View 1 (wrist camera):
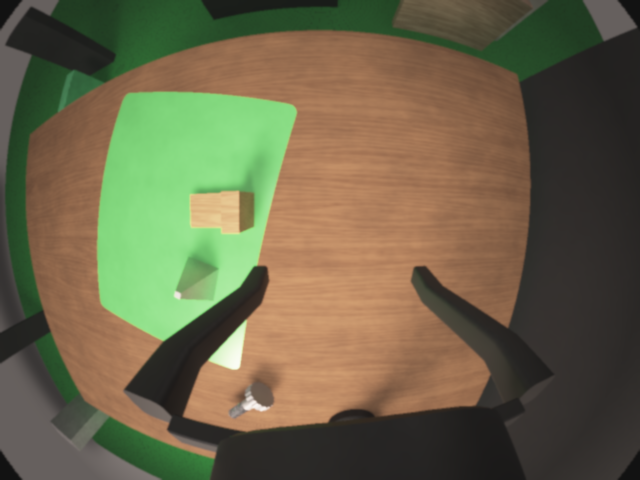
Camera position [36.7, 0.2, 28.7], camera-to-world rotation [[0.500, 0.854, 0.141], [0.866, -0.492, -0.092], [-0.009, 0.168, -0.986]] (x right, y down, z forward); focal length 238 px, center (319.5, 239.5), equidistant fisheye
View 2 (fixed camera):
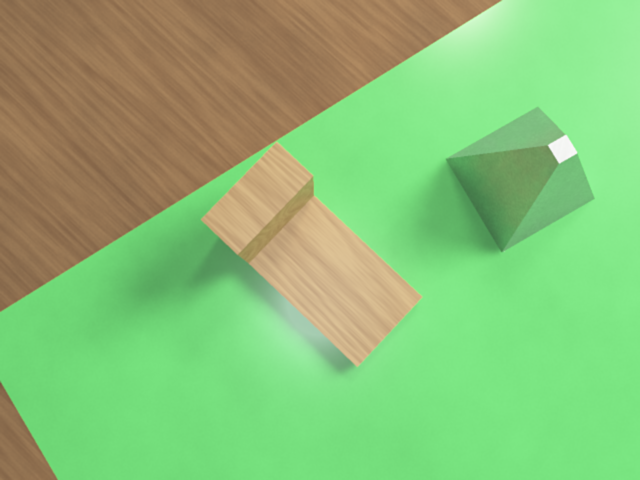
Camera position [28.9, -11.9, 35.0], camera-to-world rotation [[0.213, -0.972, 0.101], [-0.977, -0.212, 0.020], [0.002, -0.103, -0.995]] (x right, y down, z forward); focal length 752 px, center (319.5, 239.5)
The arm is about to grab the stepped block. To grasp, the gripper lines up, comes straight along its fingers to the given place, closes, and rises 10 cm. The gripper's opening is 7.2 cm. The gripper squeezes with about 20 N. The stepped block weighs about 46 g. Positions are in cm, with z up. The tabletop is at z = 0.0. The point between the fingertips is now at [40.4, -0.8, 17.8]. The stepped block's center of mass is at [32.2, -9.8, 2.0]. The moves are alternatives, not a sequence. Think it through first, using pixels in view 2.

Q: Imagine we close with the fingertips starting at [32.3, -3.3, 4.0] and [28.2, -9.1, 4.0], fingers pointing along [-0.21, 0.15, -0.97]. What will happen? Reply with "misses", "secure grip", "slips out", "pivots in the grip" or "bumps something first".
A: Open fingertips: [134, 192] and [249, 320]
Their height above the table: 4.0 cm
Way in: clear.
Between the pads: nothing. They close 0.3 cm to the side of it.
Answer: misses

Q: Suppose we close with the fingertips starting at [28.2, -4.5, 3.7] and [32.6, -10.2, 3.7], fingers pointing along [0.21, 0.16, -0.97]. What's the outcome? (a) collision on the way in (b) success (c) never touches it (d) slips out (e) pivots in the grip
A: Open fingertips: [141, 295] and [299, 222]
Their height above the table: 3.7 cm
Way in: clear.
The fingers overlap it by 2.0 cm from their tips.
They meet a corner or a slope.
That's too steep for friction to hold.
Answer: d

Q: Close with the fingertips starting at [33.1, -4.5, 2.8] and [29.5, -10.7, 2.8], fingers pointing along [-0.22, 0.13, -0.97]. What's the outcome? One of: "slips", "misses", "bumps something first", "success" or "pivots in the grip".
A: Open fingertips: [173, 186] and [295, 298]
Their height above the table: 2.8 cm
Way in: clear.
The fingers overlap it by 3.1 cm from their tips.
Width at the pads: 1.9 cm
Once gripped, the pads press on it head-on.
Weight: about 46 g
Center of mass: [289, 234]
The pads can hold that.
Answer: success

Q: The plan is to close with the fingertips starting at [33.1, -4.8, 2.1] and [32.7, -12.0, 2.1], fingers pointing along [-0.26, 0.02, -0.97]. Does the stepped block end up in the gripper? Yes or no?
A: Open fingertips: [183, 189] and [339, 234]
Their height above the table: 2.1 cm
Way in: clear.
The fingers overlap it by 3.9 cm from their tips.
Width at the pads: 2.7 cm
Once gripped, the pads press on it head-on.
Weight: about 46 g
Center of mass: [289, 234]
The pads can hold that.
Answer: Yes

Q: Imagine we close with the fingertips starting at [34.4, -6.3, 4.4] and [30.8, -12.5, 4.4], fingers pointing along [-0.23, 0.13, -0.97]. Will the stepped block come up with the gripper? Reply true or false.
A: Open fingertips: [215, 157] and [345, 273]
Their height above the table: 4.4 cm
Way in: clear.
The fingers overlap it by 1.5 cm from their tips.
Width at the pads: 1.9 cm
Once gripped, the pads press on it head-on.
Weight: about 46 g
Center of mass: [289, 234]
The pads can hold that.
Answer: true
